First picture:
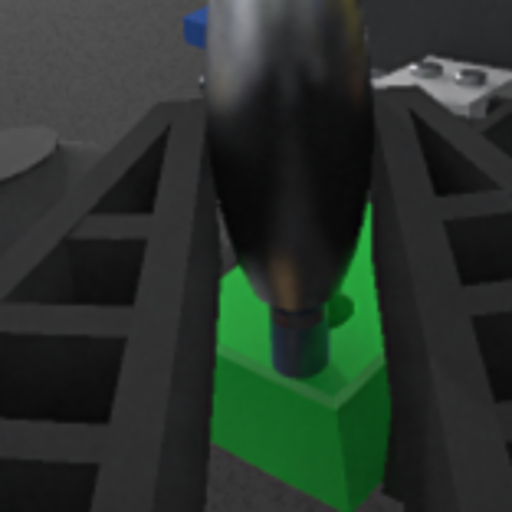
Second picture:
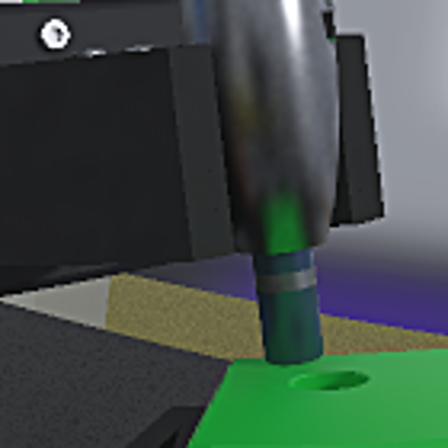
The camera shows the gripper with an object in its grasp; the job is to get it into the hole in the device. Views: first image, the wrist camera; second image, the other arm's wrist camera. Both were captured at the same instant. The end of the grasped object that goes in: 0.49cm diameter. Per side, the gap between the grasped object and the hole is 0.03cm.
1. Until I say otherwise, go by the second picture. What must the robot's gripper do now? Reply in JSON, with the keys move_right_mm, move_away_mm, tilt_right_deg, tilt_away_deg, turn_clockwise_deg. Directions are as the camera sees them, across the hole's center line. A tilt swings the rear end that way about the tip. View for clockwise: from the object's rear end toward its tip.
{"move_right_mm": 2.6, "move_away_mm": -6.9, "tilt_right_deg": 4, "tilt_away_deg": 3, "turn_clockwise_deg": 0}
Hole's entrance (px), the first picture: [324, 309]
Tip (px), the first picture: [300, 361]
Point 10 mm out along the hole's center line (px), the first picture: [312, 225]
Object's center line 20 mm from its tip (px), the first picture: [292, 173]
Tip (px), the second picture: [294, 357]
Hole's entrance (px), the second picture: [329, 380]
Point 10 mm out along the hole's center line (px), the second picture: [323, 248]
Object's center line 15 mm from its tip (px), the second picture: [273, 176]
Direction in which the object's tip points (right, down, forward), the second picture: [0.12, 0.99, -0.07]
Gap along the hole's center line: 0 mm
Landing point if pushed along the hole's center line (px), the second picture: [294, 361]
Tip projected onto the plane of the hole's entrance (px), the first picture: [300, 363]
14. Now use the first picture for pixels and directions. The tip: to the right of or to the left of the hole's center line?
Left
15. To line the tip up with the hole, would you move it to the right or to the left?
Right
